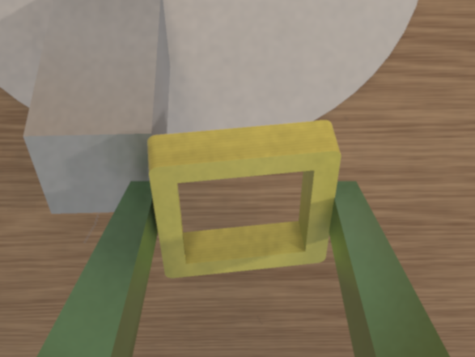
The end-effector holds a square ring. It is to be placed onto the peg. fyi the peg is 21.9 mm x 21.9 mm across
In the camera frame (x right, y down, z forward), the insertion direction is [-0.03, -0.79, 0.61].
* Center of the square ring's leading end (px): (240, 188)
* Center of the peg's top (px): (98, 176)
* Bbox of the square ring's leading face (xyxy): [146, 118, 332, 247]
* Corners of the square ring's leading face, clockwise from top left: (146, 134), (332, 118), (317, 231), (163, 247)
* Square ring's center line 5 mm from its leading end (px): (244, 209)
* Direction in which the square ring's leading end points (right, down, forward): [-0.12, -0.77, 0.63]
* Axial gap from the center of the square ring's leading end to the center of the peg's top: 3.2 mm
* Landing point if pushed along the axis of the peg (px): (240, 174)
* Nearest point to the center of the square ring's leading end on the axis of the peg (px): (96, 189)
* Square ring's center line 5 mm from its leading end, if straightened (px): (241, 209)

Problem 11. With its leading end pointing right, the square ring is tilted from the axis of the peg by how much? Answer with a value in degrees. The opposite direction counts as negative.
-5

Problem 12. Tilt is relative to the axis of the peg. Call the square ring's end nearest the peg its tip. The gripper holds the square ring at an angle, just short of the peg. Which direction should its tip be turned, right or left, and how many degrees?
Right, 5 degrees

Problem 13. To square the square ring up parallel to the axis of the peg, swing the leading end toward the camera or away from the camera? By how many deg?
Toward, 3°

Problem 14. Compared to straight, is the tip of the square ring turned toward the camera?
No

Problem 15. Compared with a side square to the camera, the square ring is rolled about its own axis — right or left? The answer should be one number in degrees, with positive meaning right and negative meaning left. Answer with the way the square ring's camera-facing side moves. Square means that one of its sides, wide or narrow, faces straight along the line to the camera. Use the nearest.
6

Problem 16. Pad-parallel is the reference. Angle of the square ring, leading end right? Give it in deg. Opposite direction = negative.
-7
